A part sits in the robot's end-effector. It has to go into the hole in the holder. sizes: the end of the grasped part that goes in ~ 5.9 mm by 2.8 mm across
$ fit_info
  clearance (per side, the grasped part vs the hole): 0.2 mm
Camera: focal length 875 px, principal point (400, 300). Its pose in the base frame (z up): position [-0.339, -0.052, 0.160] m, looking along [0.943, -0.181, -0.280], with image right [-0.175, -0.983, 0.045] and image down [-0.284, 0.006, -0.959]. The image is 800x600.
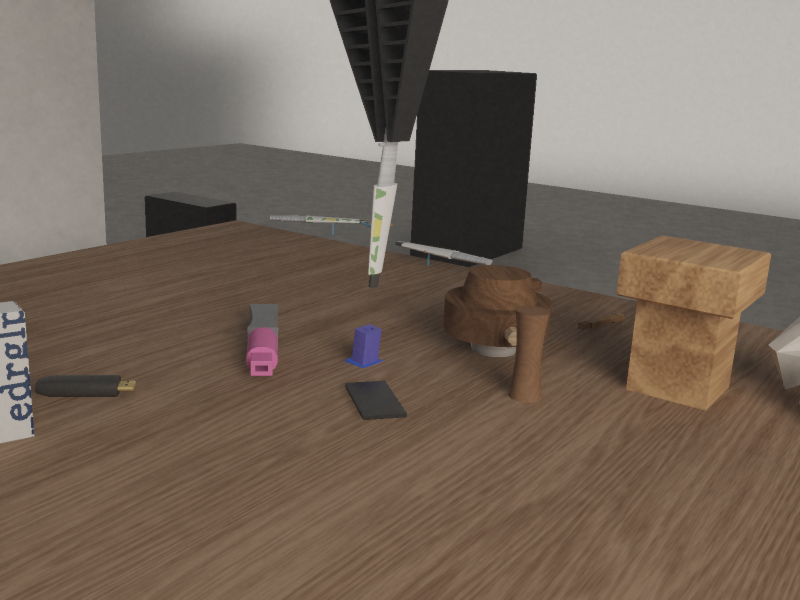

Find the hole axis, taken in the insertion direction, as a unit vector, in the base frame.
[0.08, 0.07, -0.99]

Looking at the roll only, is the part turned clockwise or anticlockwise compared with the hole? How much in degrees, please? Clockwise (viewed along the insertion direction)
Unclear from this view: somewhere between 21.0° clockwise and 20.0° anticlockwise. I'd look again from closer, or from another side.

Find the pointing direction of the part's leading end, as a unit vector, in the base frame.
[0.08, 0.07, -0.99]

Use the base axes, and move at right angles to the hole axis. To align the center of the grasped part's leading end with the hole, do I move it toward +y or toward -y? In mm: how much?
0.1 mm -y

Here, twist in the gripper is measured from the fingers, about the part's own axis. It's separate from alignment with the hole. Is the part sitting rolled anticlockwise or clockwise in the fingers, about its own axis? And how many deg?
Can't tell exactly from this view: probably between 2.0° anticlockwise and 42.0° anticlockwise. I'd look again from closer, or from another side.

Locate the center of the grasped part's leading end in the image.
(373, 286)

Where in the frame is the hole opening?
(368, 329)

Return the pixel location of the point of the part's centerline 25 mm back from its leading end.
(379, 239)

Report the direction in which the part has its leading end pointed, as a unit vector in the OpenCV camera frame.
[-0.12, 0.93, 0.34]

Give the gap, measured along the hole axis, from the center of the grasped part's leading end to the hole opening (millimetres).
23.4

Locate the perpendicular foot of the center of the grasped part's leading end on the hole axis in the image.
(373, 286)

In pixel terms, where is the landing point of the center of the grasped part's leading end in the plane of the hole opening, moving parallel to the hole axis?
(368, 329)
